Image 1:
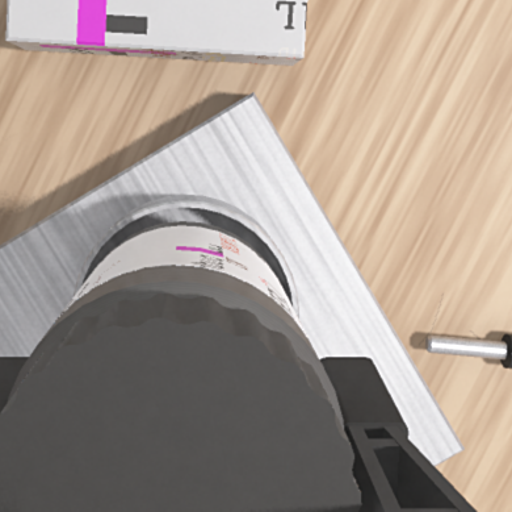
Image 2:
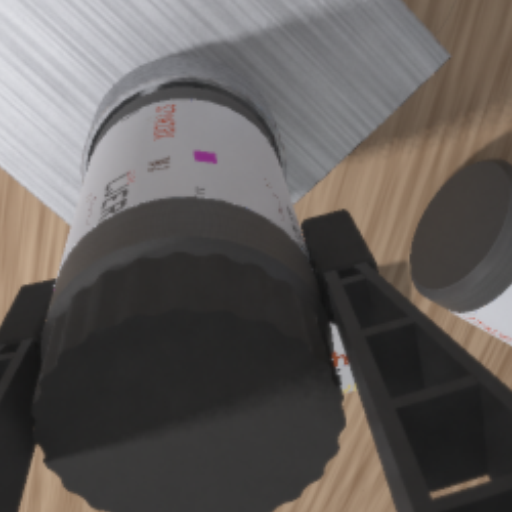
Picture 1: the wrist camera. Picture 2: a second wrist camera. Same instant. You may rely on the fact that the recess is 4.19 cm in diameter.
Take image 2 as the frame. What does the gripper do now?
Shift the held container 1 mm further from the camera. Then push it straight in.
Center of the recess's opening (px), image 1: (185, 314)
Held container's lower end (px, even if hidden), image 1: (184, 322)
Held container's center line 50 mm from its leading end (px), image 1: (176, 411)
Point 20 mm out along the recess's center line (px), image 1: (183, 341)
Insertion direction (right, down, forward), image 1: [0.00, -0.07, 1.00]
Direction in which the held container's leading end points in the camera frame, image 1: [0.00, -0.07, 1.00]
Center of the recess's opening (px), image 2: (184, 175)
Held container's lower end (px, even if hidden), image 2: (183, 173)
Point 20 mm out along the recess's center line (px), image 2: (184, 218)
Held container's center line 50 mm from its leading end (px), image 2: (186, 307)
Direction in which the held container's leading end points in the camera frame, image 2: [-0.03, -0.31, 0.95]
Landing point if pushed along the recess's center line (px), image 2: (183, 170)
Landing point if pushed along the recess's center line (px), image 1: (184, 320)
